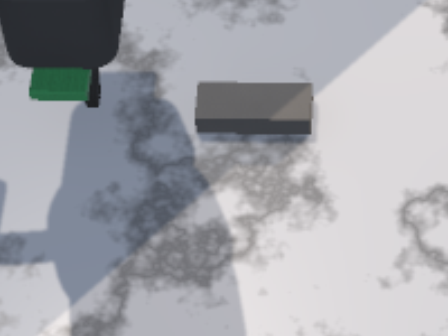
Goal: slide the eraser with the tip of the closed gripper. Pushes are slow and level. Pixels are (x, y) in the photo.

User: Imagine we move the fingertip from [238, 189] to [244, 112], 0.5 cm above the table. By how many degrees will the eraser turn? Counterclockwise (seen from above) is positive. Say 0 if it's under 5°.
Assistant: -20
